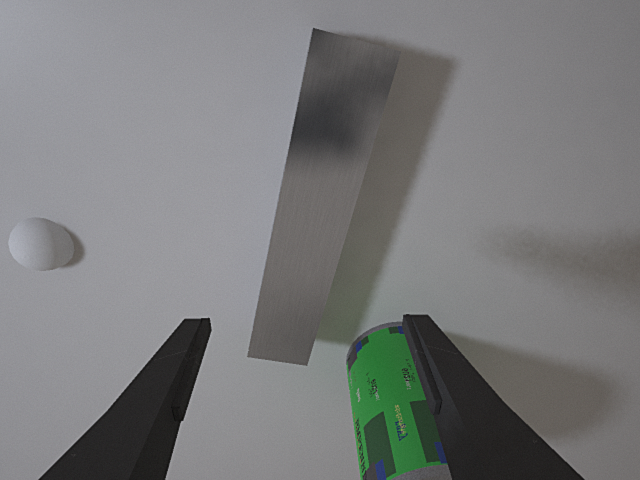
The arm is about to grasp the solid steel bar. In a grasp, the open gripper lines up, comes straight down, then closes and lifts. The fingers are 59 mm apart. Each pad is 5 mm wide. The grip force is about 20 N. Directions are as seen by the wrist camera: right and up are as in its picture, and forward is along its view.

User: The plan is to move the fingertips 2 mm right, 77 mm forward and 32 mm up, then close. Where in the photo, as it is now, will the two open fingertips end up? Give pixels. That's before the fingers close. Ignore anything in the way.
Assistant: (257, 226) and (373, 225)

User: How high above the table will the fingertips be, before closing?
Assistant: 39 mm

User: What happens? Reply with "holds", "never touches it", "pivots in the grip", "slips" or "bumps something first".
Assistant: never touches it

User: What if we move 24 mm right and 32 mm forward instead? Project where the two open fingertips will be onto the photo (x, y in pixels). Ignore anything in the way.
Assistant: (295, 305) and (445, 303)

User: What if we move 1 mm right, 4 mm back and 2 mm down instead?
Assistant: (210, 333) and (408, 329)
